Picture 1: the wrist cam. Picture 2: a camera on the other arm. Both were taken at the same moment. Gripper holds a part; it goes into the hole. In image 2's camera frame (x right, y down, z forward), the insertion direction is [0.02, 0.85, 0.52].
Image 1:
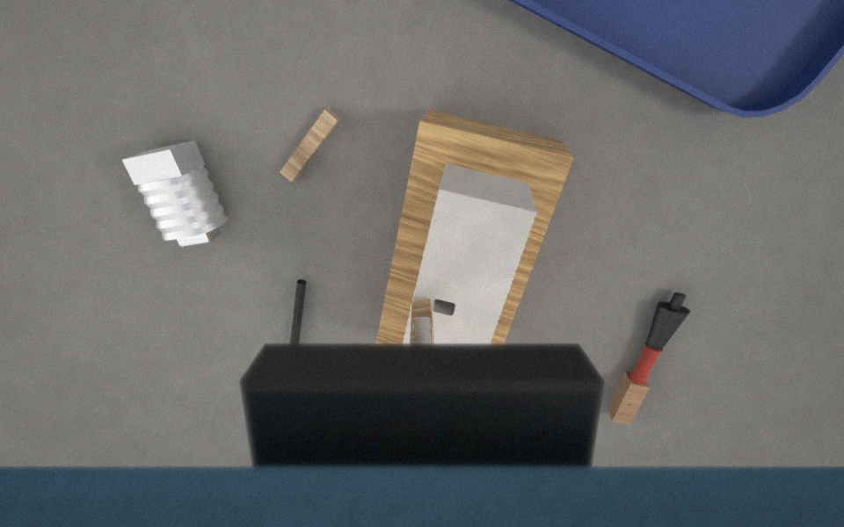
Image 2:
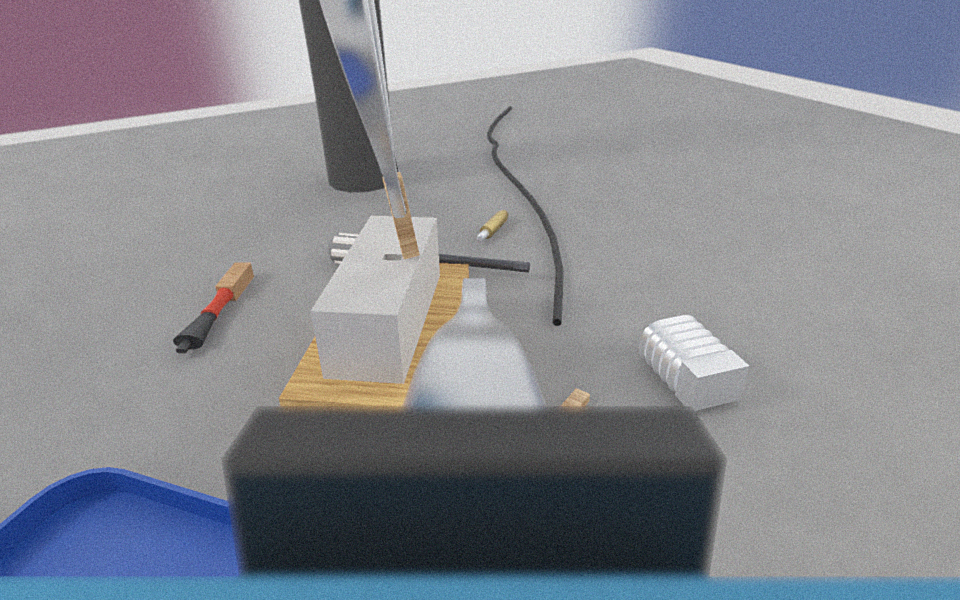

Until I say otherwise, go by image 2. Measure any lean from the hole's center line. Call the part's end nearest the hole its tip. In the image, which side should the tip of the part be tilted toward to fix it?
Left
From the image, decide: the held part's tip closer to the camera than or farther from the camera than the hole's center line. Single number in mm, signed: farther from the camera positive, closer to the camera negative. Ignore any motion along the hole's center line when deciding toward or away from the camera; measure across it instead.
-1.9
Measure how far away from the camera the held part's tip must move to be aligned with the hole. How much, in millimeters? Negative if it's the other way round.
+1.9
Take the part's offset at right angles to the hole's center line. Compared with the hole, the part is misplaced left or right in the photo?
Right
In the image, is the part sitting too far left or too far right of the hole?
Right
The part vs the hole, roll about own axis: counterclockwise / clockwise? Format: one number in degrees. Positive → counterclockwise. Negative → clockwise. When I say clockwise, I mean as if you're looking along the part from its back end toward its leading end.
+23
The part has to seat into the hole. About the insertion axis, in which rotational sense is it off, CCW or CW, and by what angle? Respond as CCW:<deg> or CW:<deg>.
CCW:23
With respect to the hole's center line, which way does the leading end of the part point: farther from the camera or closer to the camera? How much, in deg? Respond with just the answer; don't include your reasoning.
9 degrees farther
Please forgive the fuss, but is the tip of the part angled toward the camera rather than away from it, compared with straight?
No
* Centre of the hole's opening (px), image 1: [443, 307]
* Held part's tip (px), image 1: [422, 305]
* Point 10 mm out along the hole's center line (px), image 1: [441, 321]
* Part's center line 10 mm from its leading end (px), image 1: [422, 315]
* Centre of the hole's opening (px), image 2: [392, 257]
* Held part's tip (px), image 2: [410, 254]
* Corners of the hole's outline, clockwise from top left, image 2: [384, 253], [403, 254], [400, 260], [381, 260]
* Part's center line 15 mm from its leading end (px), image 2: [404, 228]
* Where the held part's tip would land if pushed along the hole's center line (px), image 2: [411, 257]
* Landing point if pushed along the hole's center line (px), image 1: [422, 303]
